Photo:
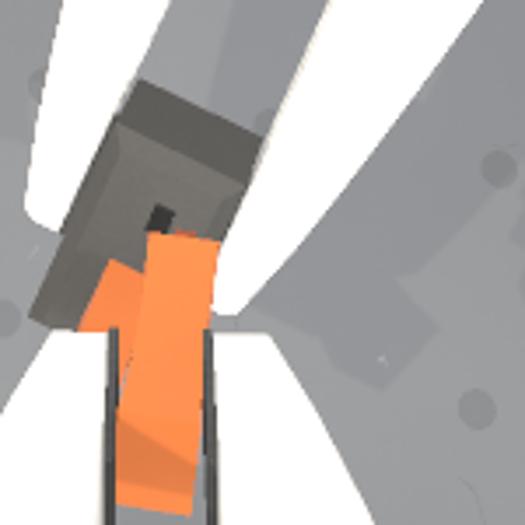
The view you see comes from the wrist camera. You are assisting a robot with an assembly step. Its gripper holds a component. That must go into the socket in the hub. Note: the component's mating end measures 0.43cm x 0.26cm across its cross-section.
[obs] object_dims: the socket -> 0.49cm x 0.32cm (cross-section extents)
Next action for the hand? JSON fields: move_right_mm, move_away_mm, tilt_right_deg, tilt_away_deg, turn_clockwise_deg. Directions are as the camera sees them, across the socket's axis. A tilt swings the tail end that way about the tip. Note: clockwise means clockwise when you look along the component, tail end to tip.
{"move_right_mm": -3.9, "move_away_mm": 13.3, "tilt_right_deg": -8, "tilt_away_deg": -2, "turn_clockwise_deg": 17}
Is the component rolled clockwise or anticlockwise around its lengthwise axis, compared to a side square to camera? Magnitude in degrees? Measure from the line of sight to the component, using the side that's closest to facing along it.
Can't tell exactly from this view: probably between 11 degrees clockwise and 20 degrees anticlockwise. A closer look or another angle would help.
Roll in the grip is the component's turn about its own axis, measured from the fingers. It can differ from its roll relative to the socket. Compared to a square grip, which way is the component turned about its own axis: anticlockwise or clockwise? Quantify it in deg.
Hard to tell from this view: probably between 28 degrees clockwise and 3 degrees anticlockwise. I'd look again from closer, or from another side.
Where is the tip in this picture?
[184, 244]
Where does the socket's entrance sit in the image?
[160, 221]
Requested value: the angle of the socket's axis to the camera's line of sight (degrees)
32 degrees
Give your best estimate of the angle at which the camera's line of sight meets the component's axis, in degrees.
36 degrees
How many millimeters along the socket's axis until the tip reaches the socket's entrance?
23.8 mm
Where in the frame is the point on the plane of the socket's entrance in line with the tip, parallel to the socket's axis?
[218, 154]
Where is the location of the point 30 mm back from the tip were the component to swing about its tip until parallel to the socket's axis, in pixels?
[127, 395]
